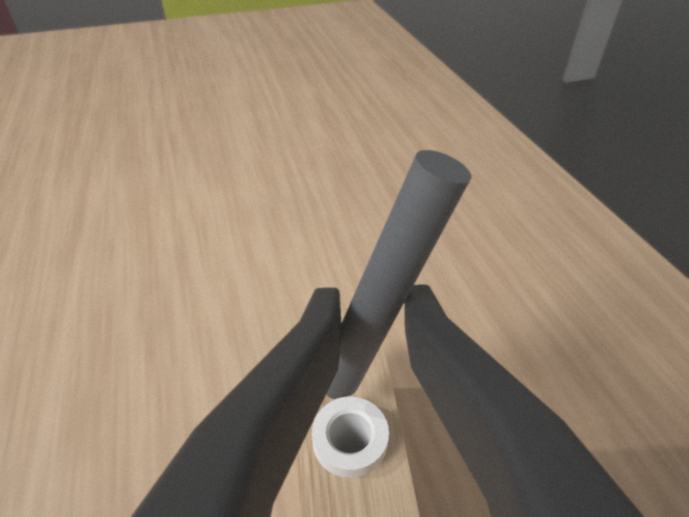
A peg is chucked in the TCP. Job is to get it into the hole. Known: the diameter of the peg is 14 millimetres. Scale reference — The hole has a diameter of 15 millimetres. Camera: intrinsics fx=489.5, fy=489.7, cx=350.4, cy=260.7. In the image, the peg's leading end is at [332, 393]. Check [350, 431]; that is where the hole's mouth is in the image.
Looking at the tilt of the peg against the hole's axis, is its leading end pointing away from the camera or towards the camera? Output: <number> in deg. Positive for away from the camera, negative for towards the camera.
-4

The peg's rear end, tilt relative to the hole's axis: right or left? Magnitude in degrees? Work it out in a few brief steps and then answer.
Leading end at [332, 393]
50 mm back along its center line: [381, 292]
If it were straight, that would be at [327, 297]
The difference has a component of 54.0 px right
At about 3.56 px/mm, that's 54.0 / 3.56 = 15.2 mm
Its rear end leans asin(15.2 / 50) = 18° that way, so its leading end points left
Answer: 18° right

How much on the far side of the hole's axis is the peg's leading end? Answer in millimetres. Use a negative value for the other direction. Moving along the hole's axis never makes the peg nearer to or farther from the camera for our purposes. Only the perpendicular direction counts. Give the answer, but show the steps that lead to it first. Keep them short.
Leading end at [332, 393], hole at [350, 431]
Gap along the axis ≈ 10.7 mm
Pushed straight in, it lands at [333, 408]
Its miss has a component of 22.8 px away from the camera
Scale that way ≈ 2.61 px/mm
Offset = 22.8 / 2.61 = 8.7 mm
Answer: 8.7

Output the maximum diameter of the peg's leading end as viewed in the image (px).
13

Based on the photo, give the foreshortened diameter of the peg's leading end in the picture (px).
11

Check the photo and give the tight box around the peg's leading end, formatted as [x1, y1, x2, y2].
[326, 387, 338, 399]

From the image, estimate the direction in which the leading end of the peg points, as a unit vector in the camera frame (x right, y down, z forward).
[-0.30, 0.74, 0.61]
